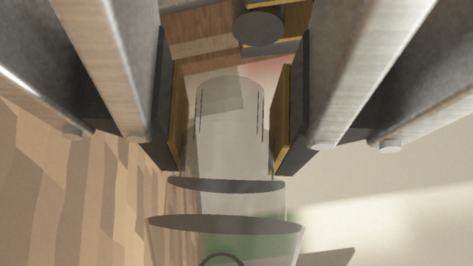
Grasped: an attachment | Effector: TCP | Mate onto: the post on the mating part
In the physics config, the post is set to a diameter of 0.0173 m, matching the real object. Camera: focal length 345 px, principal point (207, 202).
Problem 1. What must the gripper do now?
Swing the attachment's rear end 3° left, pivoting on its leading end. Shift the attachment 7.0 mm right and 0.6 mm away from the camera. Then guide it straight on.
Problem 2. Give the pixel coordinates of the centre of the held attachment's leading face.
(230, 93)
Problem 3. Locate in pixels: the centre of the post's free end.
(257, 30)
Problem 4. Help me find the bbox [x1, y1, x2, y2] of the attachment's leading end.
[196, 75, 264, 108]
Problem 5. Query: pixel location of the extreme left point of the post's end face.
(231, 28)
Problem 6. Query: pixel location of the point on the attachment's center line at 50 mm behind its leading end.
(222, 251)
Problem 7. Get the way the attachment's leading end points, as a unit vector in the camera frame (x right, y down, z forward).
[0.06, -0.98, 0.18]
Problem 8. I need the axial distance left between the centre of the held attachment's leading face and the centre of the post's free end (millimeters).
23.6 mm
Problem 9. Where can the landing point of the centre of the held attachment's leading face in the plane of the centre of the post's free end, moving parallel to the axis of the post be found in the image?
(236, 27)
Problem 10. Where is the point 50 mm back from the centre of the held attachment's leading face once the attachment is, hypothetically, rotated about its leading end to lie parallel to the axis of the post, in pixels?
(214, 251)
